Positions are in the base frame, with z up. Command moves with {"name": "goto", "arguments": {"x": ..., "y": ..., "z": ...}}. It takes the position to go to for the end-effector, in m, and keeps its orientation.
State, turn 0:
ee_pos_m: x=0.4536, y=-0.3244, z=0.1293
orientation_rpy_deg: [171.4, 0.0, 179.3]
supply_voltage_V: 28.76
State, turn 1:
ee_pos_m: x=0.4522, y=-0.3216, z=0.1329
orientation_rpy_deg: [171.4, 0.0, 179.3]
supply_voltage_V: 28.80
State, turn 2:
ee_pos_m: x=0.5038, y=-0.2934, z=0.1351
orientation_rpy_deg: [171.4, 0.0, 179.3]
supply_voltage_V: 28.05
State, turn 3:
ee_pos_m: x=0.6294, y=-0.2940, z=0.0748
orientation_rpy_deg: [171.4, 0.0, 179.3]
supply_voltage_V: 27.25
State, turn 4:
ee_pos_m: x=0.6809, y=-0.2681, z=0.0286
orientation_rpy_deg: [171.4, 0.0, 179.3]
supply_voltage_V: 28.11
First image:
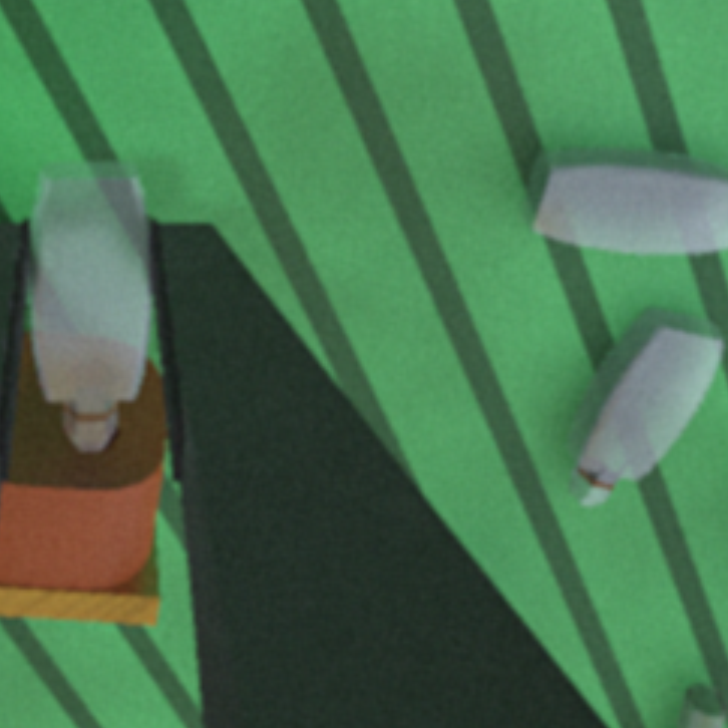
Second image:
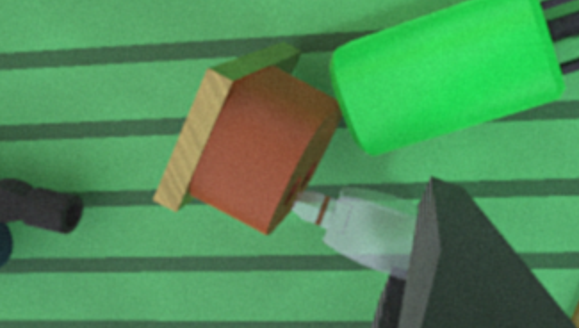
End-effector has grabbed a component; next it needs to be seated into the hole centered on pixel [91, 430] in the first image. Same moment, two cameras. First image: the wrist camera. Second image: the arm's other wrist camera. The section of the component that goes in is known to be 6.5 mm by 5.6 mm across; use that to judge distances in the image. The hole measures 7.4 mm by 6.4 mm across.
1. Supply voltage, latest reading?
28.11 V
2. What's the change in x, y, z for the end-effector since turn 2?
x=0.1771, y=0.0253, z=-0.1065
